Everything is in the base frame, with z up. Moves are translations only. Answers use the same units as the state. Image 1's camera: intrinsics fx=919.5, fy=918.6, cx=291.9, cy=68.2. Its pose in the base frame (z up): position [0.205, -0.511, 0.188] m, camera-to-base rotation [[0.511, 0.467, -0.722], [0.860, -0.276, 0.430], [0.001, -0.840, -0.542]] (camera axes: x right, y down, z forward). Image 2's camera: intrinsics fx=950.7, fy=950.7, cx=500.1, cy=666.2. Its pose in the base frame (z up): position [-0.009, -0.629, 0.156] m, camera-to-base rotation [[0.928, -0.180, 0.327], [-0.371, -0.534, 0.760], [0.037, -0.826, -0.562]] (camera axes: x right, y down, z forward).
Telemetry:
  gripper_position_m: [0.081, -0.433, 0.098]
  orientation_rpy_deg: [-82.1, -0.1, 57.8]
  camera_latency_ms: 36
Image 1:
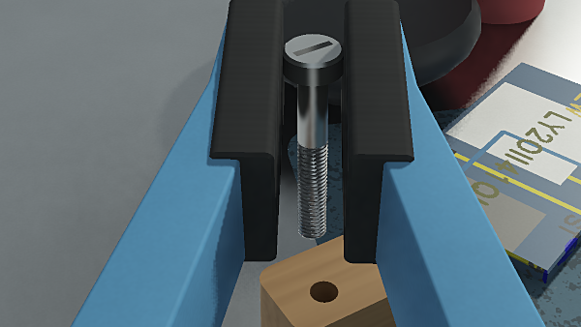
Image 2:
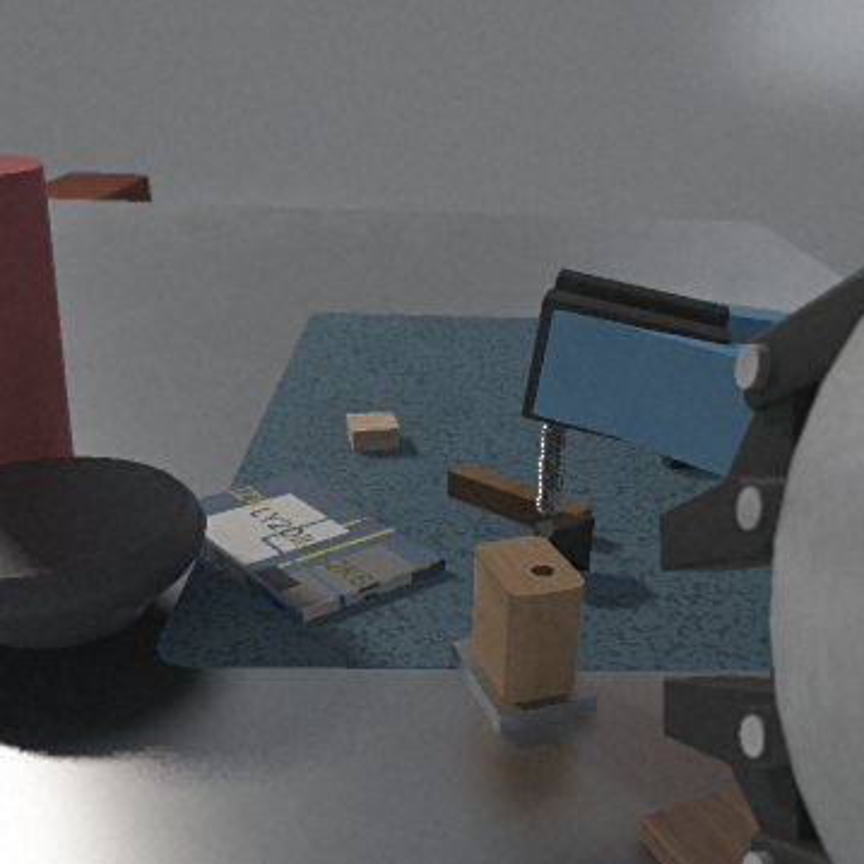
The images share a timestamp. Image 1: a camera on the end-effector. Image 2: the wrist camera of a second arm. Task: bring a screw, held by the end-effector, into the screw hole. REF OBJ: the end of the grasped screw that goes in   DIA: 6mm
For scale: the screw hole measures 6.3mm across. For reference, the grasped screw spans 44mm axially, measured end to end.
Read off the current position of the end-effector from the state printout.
[0.081, -0.433, 0.098]
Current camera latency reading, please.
36 ms
